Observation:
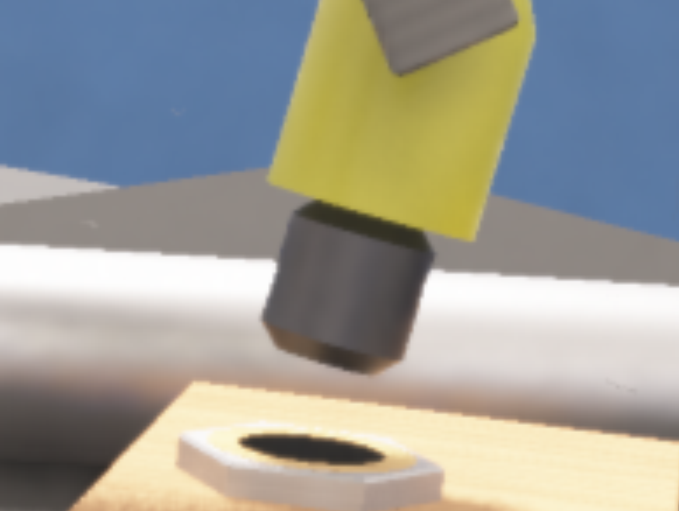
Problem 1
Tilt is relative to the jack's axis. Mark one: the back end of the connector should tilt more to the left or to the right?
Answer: left

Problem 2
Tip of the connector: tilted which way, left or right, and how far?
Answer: 10.0° to the left

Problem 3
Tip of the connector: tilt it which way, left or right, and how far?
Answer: 10.0° to the right

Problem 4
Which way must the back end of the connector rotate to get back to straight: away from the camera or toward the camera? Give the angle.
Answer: Toward the camera, 5.0°

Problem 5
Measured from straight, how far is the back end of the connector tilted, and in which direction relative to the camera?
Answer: 5.0°, away from the camera

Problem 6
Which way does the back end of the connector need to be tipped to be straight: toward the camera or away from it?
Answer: The back end needs to be tipped toward the camera.
